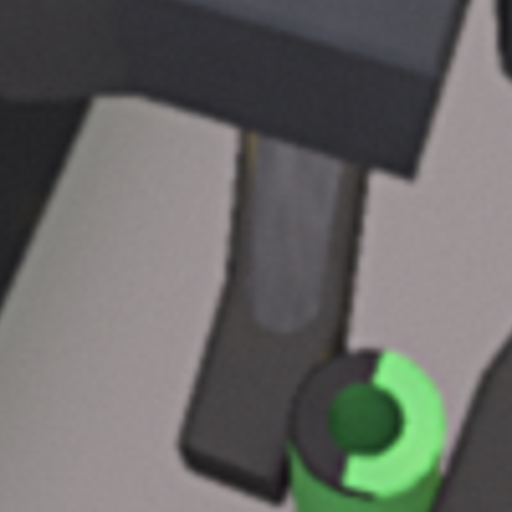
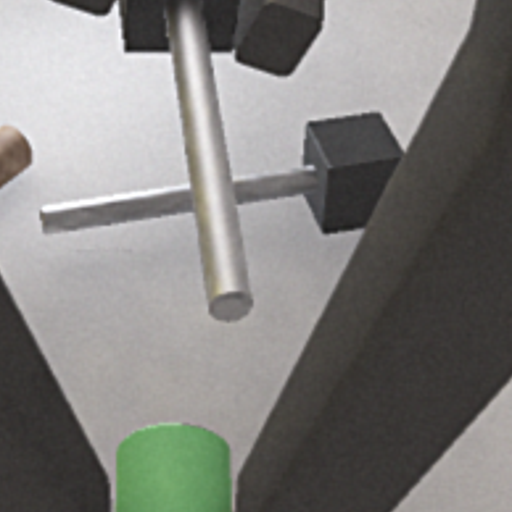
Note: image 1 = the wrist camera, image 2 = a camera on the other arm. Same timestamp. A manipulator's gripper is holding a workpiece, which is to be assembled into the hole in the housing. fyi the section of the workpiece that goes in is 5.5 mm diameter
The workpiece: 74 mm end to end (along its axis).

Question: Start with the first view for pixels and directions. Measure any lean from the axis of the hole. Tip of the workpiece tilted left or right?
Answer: Left

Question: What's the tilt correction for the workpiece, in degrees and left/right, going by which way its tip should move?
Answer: 3° right

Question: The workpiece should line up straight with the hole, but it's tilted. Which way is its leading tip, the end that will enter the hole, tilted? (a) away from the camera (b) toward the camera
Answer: a

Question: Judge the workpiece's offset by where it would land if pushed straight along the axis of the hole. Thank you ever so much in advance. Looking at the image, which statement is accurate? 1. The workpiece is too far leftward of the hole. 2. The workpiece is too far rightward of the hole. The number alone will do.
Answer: 1

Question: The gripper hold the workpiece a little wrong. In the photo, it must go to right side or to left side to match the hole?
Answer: Right side

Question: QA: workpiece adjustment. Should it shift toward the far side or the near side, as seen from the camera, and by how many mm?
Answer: Near side, 2.7 mm

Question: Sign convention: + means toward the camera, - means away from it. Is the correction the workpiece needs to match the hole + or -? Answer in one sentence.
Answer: The correction is +.
